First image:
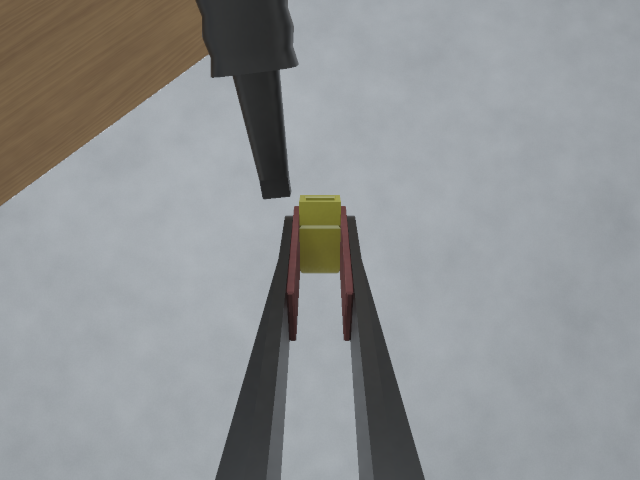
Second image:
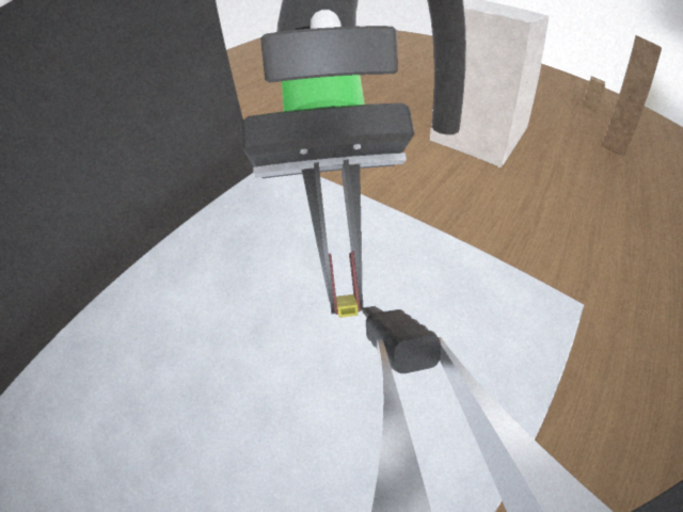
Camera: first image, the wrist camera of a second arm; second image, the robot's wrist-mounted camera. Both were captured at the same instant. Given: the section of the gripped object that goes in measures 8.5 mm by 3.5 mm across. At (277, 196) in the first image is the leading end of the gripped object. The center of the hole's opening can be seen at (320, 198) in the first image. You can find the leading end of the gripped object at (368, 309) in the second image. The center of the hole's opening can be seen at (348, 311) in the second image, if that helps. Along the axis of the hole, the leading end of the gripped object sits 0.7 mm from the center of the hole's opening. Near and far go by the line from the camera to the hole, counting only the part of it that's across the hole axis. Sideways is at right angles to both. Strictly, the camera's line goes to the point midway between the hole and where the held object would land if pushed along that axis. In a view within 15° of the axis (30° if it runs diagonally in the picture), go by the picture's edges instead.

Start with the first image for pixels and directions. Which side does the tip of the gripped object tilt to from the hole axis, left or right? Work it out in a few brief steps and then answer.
Tip at (277, 196)
50 mm back along its center line: (245, 11)
If it were straight, that would be at (270, 11)
The difference has a component of 23.7 px left
At about 3.9 px/mm, that's 23.7 / 3.9 = 6.1 mm
Its rear end leans asin(6.1 / 50) = 7° that way, so its tip points right
So: Right
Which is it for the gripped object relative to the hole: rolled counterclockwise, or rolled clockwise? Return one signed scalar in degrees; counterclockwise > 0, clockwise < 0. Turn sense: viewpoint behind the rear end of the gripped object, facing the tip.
-2
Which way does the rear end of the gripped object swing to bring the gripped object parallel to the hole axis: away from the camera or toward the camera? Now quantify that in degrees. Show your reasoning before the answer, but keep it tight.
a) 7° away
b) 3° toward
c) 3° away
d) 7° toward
If it were straight, the gripped object would be seen about 74° from end-on
It's seen about 71° from end-on
Its rear end leans 74 - 71 = 3° toward the camera, so its tip points away from the camera
So: c
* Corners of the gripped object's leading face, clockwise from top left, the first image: (265, 195), (291, 192), (290, 196), (263, 199)
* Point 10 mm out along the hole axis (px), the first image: (320, 165)
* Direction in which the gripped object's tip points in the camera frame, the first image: [0.12, 0.89, 0.43]
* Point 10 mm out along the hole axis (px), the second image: (349, 317)
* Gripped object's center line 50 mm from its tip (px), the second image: (395, 334)
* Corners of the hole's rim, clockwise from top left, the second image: (341, 309), (354, 307), (355, 313), (341, 315)
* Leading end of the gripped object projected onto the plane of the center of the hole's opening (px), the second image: (368, 308)
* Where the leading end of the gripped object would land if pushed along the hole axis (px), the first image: (277, 198)
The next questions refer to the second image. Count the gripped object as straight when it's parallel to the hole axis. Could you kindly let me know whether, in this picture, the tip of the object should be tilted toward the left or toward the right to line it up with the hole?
The tip should be tilted toward the right.
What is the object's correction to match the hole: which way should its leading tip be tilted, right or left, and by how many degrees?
Right, 8 degrees
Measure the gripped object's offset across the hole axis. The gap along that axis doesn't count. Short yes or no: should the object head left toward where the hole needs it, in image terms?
Yes
